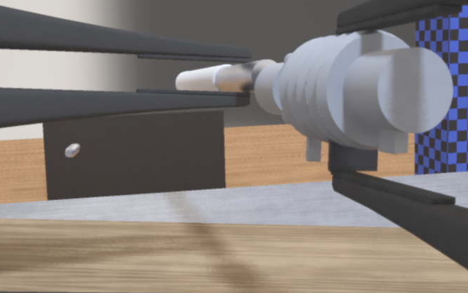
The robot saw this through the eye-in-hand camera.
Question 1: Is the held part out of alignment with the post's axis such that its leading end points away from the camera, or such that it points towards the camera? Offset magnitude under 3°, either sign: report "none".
none
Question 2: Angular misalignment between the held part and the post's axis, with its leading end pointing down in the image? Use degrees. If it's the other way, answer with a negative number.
-1
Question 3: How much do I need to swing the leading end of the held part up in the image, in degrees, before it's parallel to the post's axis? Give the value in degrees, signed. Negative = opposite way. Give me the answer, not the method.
-1
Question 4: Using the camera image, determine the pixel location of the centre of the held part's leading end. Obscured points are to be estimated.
(278, 88)
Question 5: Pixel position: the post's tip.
(267, 75)
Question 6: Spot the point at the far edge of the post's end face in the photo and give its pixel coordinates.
(282, 74)
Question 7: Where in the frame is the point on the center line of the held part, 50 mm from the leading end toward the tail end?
(366, 89)
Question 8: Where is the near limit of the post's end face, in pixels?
(251, 76)
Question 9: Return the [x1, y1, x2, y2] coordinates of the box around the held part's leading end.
[254, 63, 301, 114]
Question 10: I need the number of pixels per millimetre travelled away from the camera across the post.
3.0
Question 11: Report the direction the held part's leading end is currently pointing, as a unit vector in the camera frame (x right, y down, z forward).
[-0.24, -0.04, 0.97]
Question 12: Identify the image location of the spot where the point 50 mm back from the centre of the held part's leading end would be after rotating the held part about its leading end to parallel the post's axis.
(357, 86)
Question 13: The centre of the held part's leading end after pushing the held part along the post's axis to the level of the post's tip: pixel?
(268, 89)
